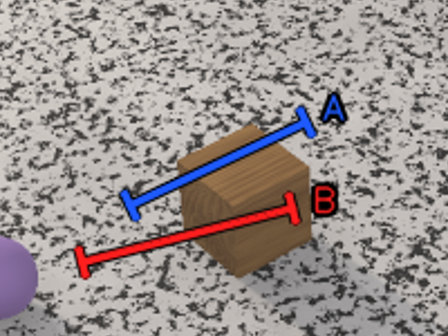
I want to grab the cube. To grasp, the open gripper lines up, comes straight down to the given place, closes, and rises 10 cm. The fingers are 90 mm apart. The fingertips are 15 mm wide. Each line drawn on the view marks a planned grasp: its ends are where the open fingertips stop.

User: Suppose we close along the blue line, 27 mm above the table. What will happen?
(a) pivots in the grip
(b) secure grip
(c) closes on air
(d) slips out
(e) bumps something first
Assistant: b
